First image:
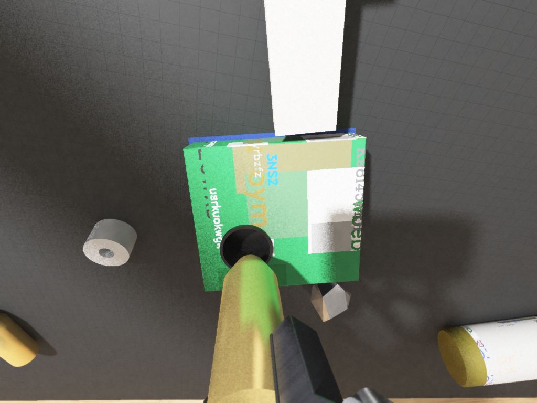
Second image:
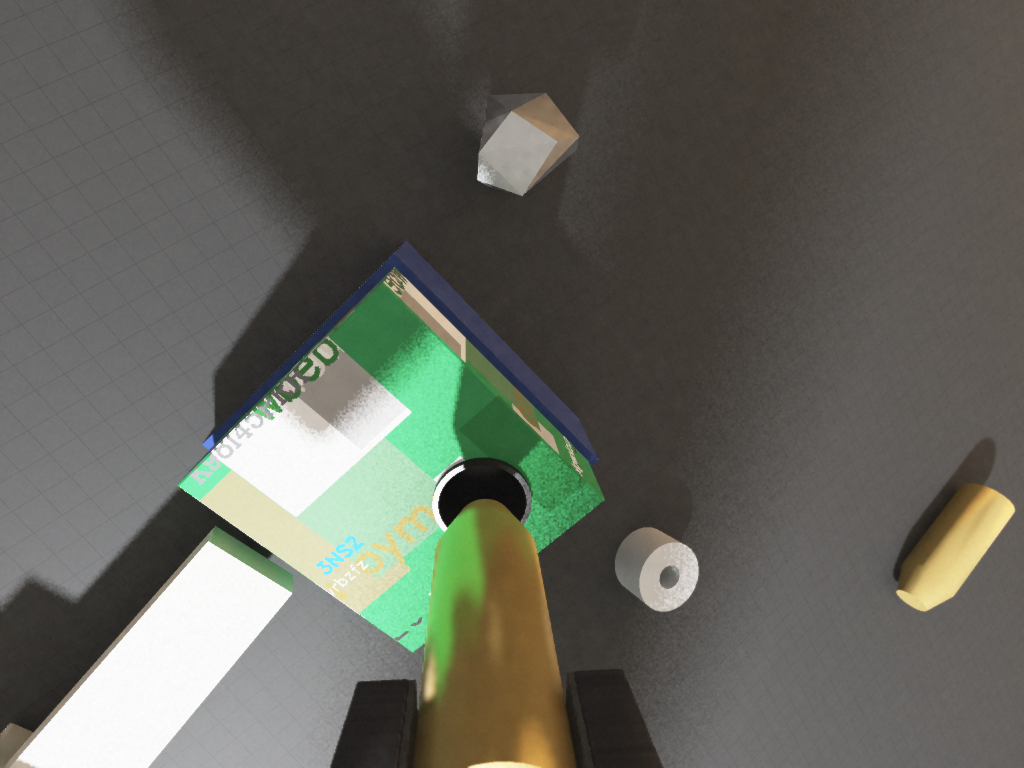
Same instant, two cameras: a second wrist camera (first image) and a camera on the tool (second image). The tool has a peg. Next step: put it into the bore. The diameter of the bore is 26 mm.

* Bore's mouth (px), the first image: (246, 250)
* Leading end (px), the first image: (250, 267)
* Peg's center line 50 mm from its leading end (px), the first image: (251, 347)
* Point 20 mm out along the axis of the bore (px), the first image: (244, 270)
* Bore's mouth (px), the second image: (482, 504)
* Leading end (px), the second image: (484, 522)
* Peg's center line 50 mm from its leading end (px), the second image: (490, 679)
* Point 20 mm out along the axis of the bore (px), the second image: (485, 548)
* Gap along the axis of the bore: 13.7 mm
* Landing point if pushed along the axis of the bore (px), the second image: (483, 494)
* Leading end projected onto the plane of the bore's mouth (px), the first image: (250, 254)
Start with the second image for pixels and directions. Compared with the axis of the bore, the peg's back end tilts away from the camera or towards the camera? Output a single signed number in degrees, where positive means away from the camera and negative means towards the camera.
-1.8
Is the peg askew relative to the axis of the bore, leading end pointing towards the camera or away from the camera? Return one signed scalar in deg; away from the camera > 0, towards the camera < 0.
1.8
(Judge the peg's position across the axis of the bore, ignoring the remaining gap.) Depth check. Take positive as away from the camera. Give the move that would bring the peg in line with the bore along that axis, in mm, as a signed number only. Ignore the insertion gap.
+3.4
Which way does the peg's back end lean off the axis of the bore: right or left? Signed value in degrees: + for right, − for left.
-0.7
